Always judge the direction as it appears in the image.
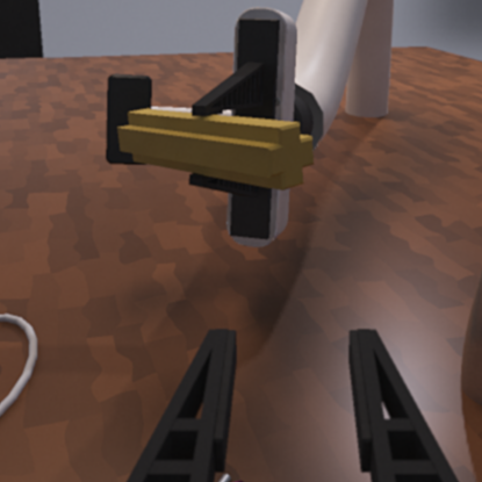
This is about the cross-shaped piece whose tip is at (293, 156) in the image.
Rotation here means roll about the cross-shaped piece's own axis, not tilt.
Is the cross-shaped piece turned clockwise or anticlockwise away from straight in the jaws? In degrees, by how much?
8° anticlockwise
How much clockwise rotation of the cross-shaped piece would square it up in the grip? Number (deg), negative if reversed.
8
